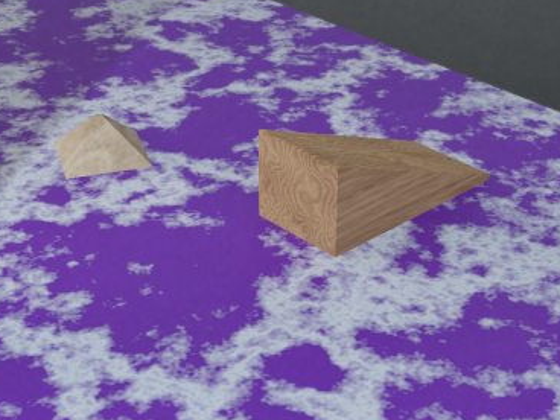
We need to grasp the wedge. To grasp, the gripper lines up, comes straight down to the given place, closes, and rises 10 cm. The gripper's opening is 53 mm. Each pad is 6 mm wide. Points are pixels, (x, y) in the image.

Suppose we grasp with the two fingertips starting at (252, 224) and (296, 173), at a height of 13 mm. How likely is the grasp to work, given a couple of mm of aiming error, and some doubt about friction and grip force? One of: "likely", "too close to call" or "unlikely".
unlikely
